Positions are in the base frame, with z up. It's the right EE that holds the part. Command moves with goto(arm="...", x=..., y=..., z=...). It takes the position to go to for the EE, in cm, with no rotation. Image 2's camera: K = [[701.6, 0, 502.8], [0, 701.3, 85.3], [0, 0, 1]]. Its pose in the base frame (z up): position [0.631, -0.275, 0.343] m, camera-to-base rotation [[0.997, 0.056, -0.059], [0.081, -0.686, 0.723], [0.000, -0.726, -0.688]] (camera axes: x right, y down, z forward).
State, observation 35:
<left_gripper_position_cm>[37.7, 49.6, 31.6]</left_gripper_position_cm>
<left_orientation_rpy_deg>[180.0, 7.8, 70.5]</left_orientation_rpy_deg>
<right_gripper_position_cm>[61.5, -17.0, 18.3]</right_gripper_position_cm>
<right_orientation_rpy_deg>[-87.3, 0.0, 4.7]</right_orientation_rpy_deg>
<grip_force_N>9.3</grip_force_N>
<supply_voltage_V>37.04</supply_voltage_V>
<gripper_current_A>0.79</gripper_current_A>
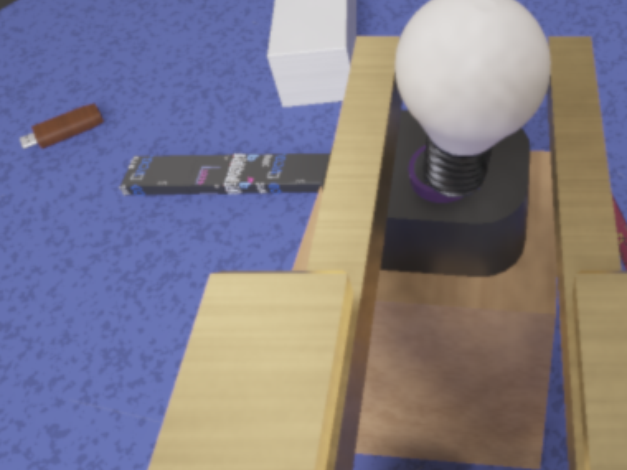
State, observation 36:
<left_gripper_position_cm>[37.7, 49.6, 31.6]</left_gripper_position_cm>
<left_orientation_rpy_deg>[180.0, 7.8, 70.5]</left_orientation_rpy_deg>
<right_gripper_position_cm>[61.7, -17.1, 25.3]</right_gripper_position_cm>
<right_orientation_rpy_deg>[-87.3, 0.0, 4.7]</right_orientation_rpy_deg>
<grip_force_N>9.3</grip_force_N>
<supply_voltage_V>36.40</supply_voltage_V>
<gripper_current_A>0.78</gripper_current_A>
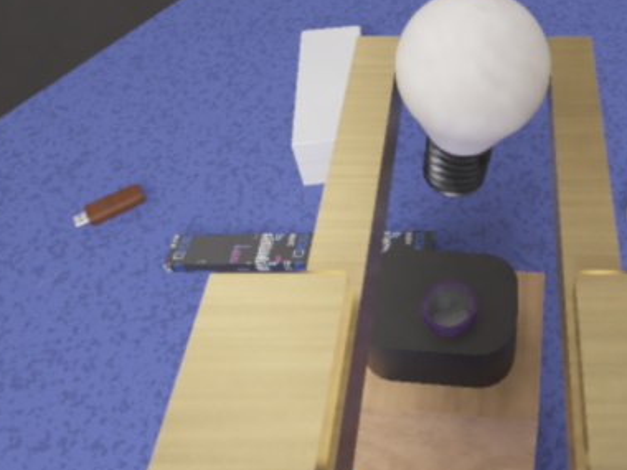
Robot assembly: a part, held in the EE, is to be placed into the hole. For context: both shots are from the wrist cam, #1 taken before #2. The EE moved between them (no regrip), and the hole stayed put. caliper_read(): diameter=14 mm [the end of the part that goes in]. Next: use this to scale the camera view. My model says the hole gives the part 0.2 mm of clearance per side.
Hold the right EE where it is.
goto(arm="right", x=61.7, y=-17.1, z=25.3)
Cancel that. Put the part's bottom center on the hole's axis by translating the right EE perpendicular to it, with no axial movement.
goto(arm="right", x=60.9, y=-15.4, z=25.3)
